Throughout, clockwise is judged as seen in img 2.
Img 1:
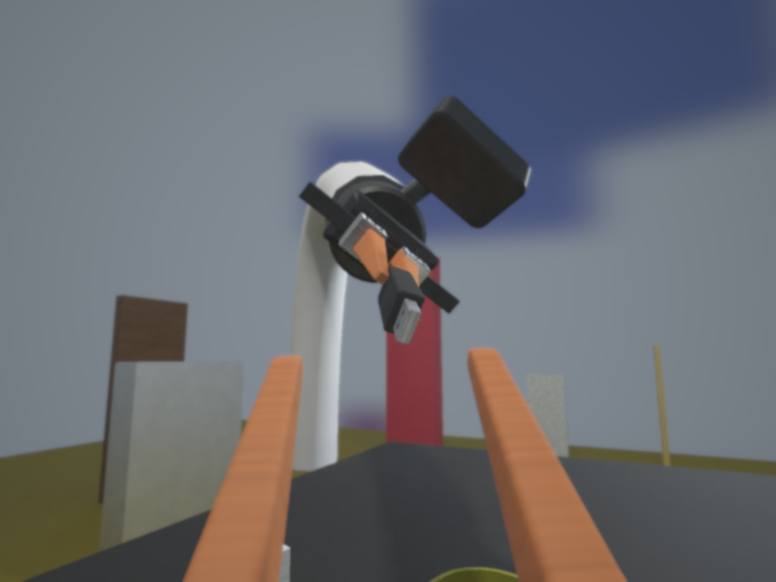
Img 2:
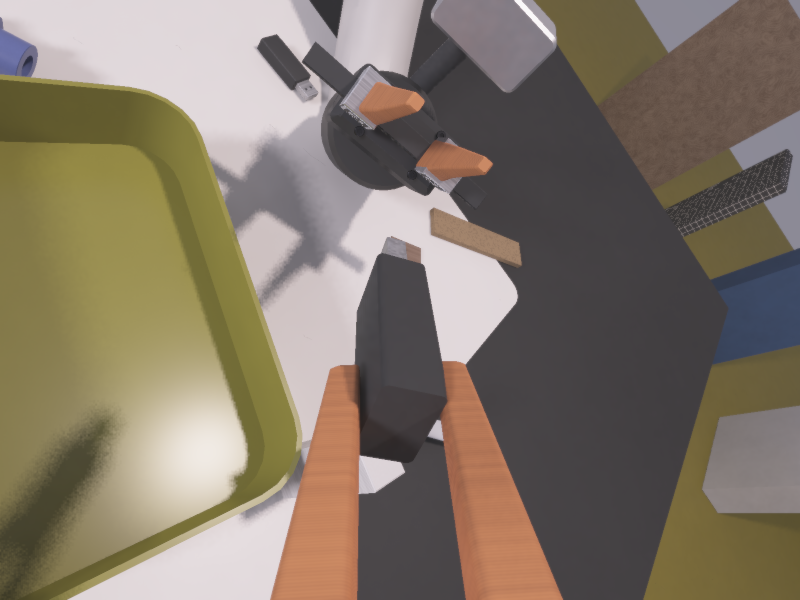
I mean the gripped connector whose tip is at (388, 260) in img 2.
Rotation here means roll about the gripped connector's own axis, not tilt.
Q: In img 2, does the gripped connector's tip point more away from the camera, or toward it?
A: away
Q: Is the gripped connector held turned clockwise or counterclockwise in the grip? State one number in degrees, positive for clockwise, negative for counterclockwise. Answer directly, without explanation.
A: 19
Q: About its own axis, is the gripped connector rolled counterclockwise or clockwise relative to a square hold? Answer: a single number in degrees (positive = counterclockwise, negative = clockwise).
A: -19
